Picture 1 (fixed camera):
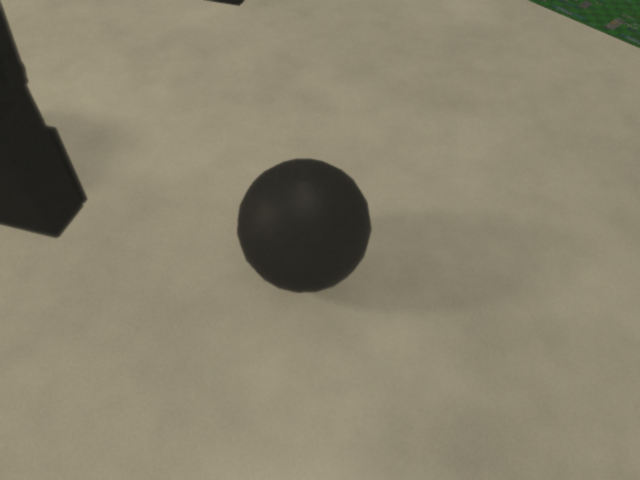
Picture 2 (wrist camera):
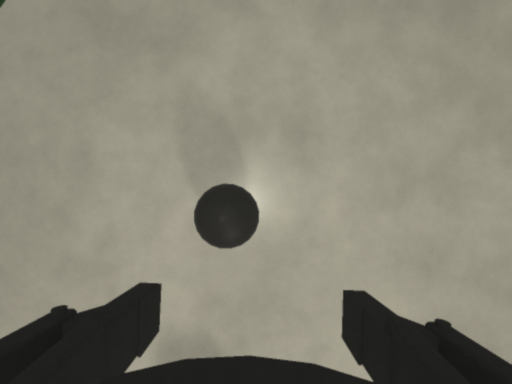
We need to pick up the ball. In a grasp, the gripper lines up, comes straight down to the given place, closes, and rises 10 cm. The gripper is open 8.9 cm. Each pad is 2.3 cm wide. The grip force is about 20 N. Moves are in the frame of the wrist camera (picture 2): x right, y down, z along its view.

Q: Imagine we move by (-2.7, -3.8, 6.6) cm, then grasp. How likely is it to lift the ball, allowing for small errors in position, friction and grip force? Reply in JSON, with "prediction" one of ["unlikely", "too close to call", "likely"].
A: {"prediction": "likely"}

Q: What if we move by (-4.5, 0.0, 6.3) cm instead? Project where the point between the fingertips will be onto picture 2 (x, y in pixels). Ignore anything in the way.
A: (193, 268)

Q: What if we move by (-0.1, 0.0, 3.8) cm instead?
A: (250, 281)

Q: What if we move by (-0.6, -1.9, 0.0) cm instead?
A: (240, 271)

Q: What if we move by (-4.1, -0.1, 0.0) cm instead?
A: (167, 308)
